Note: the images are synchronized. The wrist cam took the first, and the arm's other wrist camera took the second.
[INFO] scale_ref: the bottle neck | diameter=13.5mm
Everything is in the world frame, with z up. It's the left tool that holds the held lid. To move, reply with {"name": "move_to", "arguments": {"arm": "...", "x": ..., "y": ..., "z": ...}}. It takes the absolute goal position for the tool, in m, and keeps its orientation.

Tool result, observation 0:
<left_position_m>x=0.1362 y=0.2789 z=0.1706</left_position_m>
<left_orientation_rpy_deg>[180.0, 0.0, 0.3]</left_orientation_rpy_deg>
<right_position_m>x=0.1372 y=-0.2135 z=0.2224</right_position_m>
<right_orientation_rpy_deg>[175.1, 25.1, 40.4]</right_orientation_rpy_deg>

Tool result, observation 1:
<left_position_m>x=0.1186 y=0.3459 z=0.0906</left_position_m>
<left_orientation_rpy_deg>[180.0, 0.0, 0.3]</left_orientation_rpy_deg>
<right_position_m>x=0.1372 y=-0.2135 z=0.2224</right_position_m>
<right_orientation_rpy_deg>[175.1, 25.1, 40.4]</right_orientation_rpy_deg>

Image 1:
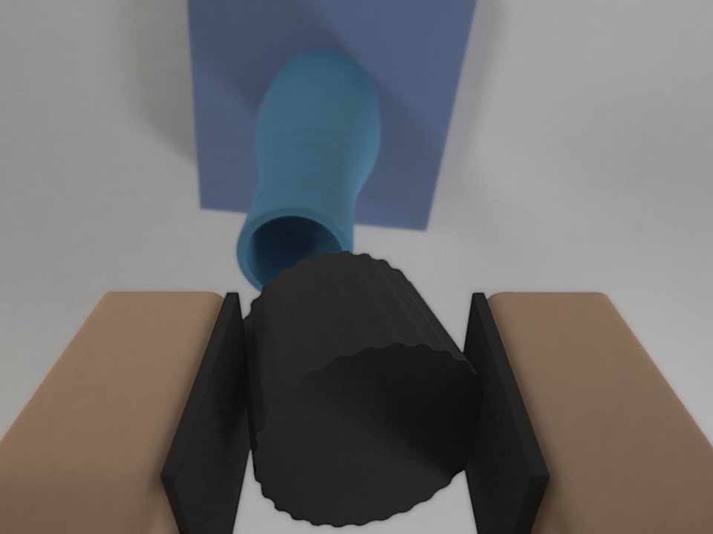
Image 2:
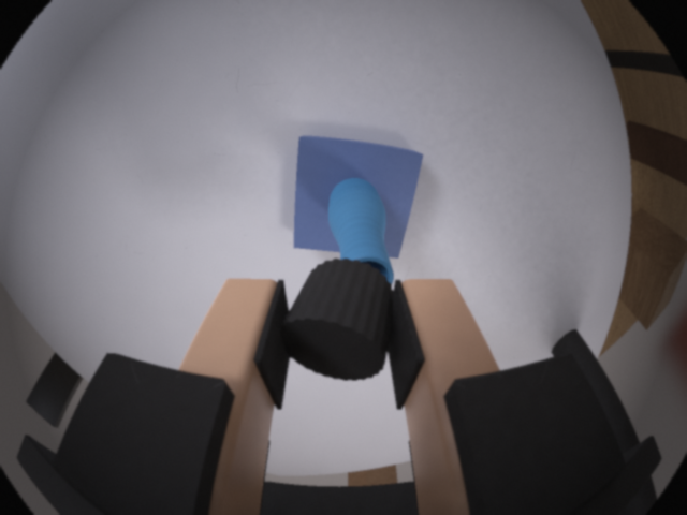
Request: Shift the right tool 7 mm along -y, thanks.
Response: {"name": "move_to", "arguments": {"arm": "right", "x": 0.1372, "y": -0.2205, "z": 0.2224}}
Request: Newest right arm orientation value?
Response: [175.1, 25.1, 40.4]
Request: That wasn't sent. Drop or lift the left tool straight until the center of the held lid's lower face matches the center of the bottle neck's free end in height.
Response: {"name": "move_to", "arguments": {"arm": "left", "x": 0.1186, "y": 0.3459, "z": 0.0810}}
